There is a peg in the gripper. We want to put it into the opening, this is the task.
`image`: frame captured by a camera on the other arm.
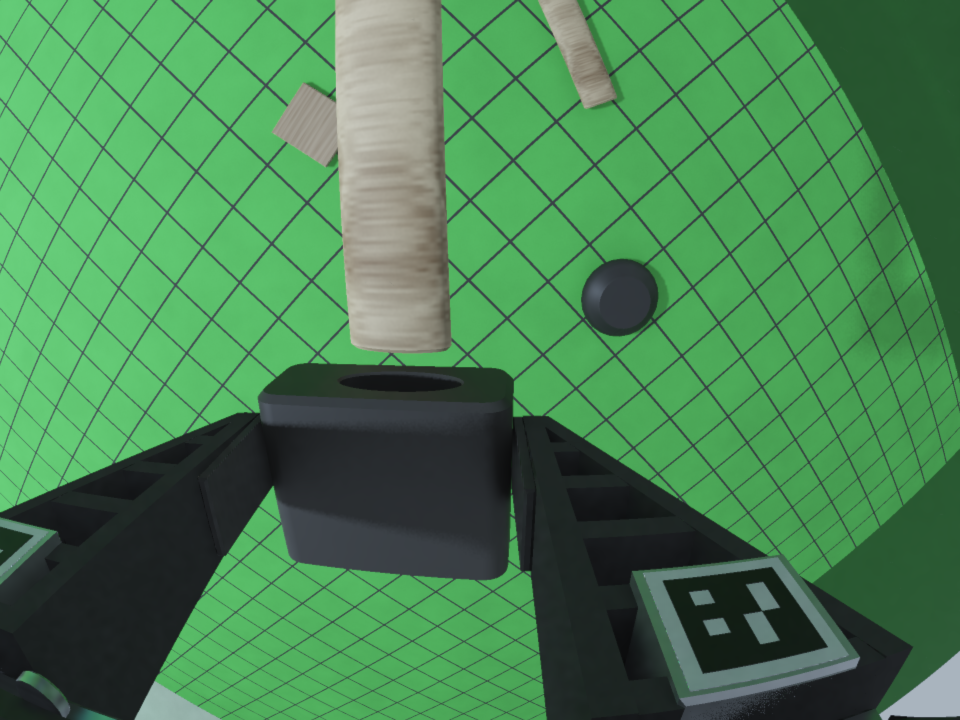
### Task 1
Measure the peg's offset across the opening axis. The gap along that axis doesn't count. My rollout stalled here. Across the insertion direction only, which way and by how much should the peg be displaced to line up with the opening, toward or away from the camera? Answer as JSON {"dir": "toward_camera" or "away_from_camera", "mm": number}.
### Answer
{"dir": "toward_camera", "mm": 15}
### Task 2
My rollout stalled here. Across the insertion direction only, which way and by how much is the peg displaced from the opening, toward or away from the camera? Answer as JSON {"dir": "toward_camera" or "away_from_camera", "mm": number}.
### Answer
{"dir": "away_from_camera", "mm": 15}
